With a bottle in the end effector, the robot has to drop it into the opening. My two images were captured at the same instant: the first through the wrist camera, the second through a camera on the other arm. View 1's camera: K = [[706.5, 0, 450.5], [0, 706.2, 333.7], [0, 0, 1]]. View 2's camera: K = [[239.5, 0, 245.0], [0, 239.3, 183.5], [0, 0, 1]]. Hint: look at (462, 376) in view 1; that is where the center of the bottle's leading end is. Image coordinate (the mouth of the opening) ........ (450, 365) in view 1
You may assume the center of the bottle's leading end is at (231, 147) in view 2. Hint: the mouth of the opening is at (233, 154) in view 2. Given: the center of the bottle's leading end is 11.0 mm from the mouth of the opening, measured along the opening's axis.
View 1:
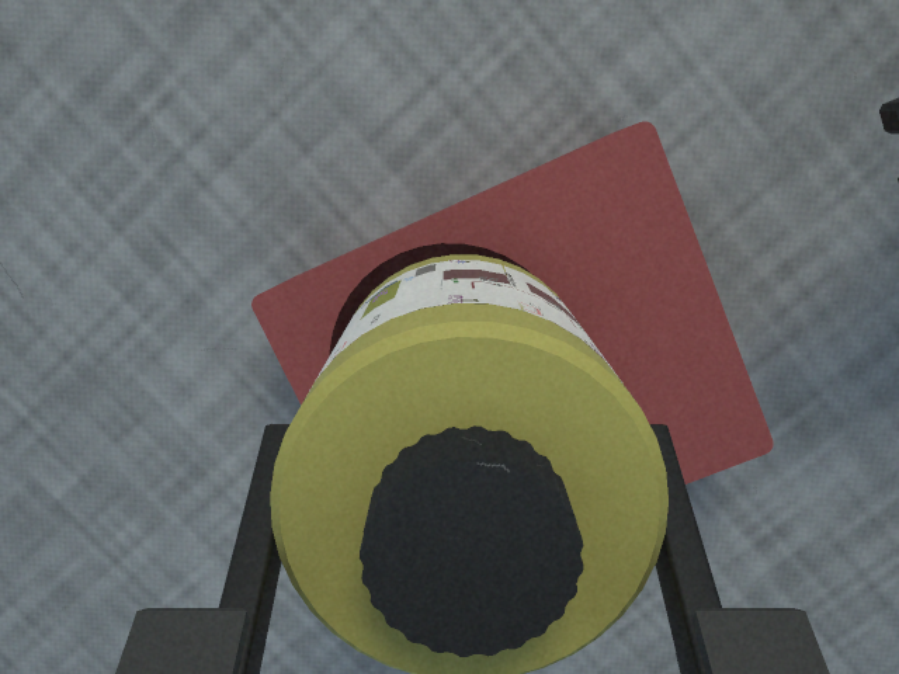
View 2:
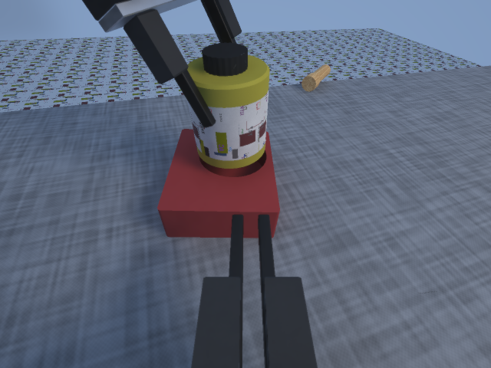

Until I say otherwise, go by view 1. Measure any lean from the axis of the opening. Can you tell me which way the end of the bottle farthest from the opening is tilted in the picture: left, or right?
Right

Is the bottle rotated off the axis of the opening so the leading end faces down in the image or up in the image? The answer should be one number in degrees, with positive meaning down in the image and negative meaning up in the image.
-2

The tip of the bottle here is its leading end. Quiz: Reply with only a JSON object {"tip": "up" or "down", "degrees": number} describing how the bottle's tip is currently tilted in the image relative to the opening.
{"tip": "up", "degrees": 2}

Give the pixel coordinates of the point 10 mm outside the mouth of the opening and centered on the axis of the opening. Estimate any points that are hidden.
(448, 375)

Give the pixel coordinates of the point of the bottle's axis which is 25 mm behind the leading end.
(464, 410)

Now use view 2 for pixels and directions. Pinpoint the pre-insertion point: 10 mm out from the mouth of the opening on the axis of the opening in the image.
(233, 146)

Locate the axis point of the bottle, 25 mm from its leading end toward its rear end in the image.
(230, 125)

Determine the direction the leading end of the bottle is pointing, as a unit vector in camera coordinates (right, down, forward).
[0.01, 0.69, 0.73]

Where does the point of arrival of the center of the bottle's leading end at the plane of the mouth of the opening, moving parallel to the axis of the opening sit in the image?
(231, 156)

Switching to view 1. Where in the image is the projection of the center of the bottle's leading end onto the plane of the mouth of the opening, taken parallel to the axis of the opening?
(463, 365)

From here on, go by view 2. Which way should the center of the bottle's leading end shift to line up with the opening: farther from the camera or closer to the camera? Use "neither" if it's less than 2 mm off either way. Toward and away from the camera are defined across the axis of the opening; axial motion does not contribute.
Farther

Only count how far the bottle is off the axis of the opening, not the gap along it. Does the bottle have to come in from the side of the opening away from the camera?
No

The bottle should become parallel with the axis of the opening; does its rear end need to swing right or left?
Right
